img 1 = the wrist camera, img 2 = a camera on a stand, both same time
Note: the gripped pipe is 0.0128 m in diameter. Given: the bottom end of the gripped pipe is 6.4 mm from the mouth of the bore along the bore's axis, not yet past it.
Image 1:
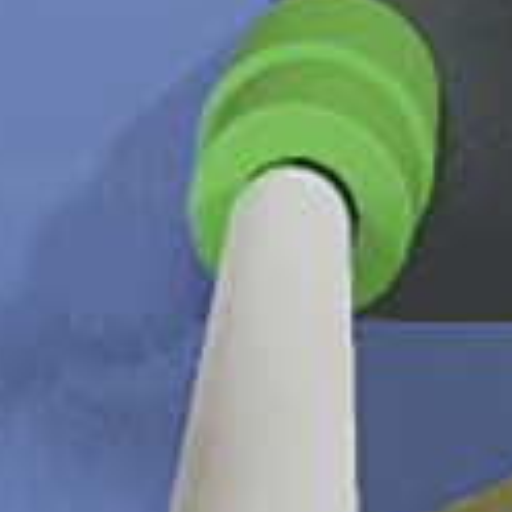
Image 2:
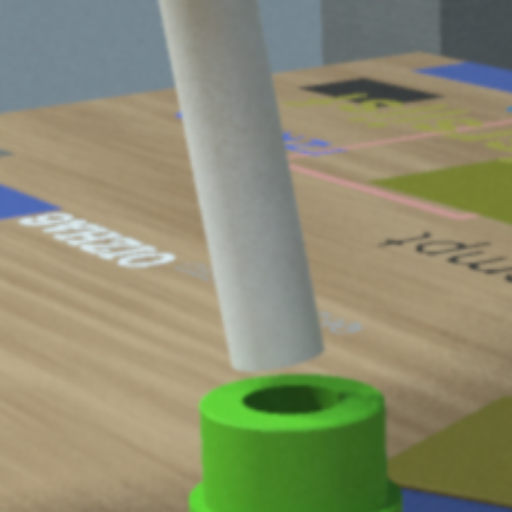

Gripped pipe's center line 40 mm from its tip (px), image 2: (222, 71)
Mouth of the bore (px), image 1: (297, 215)
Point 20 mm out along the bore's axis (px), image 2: (286, 258)
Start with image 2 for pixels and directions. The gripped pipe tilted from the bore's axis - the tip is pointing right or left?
Right
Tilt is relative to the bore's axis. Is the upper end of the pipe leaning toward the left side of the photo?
Yes
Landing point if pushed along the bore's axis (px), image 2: (280, 401)
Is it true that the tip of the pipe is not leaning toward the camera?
No
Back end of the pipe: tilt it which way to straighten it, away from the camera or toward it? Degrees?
Toward the camera, 2°
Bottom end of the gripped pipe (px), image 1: (289, 228)
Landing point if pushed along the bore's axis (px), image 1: (297, 199)
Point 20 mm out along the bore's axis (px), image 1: (270, 317)
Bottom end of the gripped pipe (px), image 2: (278, 357)
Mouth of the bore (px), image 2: (291, 399)
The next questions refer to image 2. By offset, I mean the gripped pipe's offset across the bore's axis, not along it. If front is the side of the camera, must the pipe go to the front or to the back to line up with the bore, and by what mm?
To the back, 1 mm.
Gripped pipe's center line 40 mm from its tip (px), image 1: (271, 433)
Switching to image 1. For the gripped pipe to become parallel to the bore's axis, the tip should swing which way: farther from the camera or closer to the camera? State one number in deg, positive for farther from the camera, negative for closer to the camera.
-8
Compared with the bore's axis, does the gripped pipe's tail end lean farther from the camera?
No
